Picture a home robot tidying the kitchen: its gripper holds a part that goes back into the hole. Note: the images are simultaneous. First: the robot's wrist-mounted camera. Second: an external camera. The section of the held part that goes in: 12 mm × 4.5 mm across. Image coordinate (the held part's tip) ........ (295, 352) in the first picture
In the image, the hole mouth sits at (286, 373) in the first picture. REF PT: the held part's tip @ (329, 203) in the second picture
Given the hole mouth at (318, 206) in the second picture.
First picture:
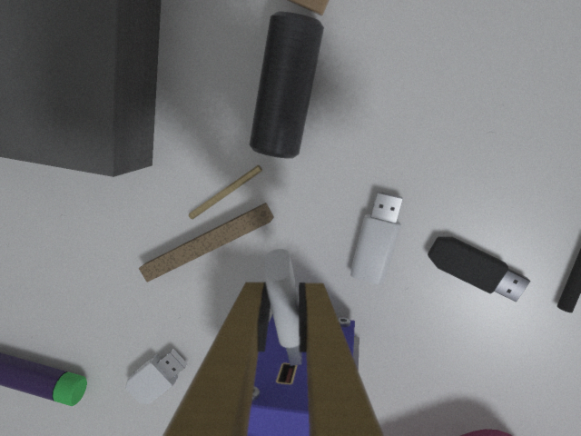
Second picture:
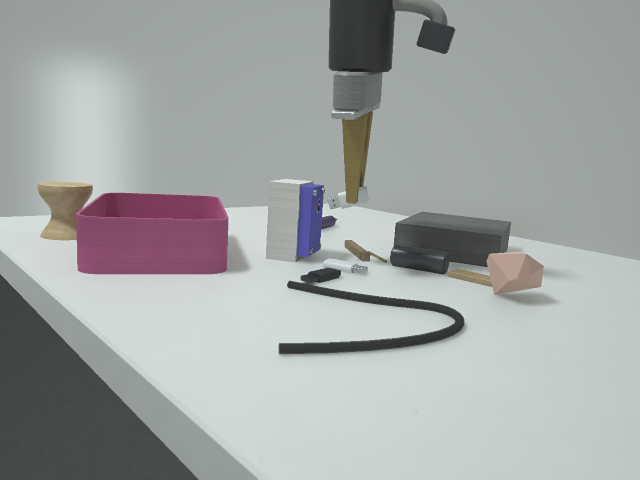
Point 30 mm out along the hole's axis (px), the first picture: (287, 303)
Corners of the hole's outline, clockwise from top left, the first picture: (283, 363), (295, 365), (290, 383), (277, 382)
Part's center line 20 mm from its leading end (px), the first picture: (287, 314)
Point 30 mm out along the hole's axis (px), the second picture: (346, 209)
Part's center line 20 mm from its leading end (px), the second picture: (347, 199)
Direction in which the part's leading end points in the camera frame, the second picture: [-0.95, 0.22, 0.21]
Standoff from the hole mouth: 12.1 mm
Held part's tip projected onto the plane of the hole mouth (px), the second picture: (318, 202)
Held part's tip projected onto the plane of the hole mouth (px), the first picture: (295, 380)

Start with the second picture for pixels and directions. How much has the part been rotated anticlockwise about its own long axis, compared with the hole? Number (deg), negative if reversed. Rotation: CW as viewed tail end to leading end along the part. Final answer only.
9

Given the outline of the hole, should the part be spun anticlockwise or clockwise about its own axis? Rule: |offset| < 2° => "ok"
Clockwise

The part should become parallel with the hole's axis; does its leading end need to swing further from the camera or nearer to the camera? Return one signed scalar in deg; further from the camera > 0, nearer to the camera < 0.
4

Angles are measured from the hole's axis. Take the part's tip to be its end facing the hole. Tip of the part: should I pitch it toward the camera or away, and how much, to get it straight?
Away, 4°

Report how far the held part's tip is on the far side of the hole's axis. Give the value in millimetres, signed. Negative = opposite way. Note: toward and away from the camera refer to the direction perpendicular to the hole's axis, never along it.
-4.5

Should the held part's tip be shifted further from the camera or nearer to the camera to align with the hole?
Further

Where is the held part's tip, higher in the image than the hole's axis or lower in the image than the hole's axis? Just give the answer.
Higher

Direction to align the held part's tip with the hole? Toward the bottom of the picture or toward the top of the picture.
Down

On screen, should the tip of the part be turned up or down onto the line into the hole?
up

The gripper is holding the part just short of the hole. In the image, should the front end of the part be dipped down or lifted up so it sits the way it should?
up

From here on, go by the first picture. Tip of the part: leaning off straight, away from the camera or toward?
Away
